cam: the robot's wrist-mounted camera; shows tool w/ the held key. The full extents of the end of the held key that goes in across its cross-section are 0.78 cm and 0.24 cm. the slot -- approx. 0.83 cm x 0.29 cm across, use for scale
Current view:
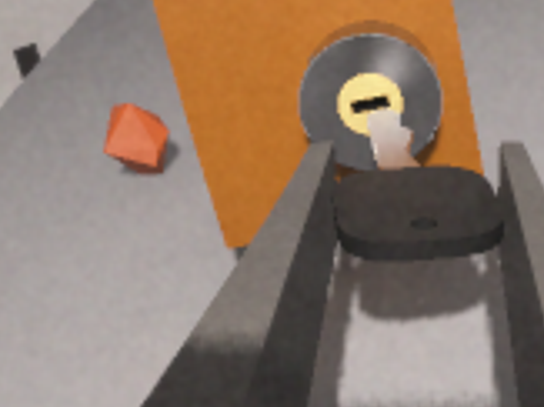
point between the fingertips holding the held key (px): (417,188)
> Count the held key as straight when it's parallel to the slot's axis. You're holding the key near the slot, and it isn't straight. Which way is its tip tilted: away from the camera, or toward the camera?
toward
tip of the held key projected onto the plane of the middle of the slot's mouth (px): (384,101)
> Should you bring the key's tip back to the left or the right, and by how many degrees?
The right, 7°
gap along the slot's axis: 0.0086 m
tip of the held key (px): (384,114)
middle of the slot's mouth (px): (370,104)
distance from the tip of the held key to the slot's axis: 0.0031 m
